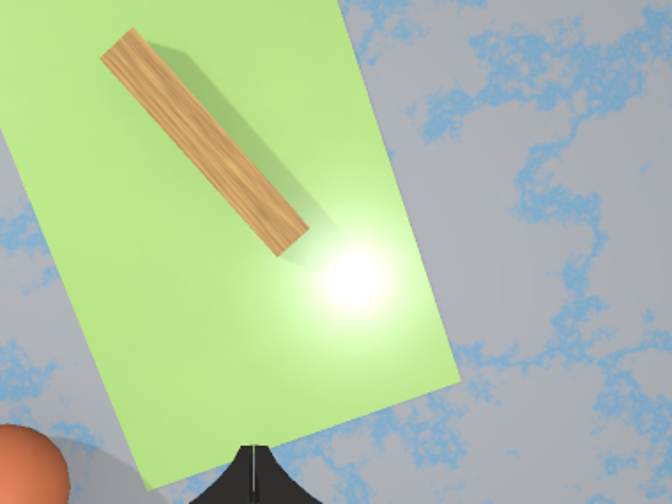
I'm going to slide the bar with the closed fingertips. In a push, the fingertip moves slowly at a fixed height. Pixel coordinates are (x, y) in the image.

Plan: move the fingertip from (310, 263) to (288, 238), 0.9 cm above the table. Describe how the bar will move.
It slides along with almost no turn.
